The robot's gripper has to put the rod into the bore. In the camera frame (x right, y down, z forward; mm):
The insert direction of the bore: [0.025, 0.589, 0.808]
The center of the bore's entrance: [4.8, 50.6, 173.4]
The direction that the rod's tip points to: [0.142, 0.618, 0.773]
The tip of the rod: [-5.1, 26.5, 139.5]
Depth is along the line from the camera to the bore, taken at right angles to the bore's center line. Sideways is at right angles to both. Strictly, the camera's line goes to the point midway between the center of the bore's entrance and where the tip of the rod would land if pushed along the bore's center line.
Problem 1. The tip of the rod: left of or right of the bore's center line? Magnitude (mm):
8.9 mm left

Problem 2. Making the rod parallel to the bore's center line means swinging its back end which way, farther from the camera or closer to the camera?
Closer

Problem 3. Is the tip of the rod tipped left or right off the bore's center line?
Right
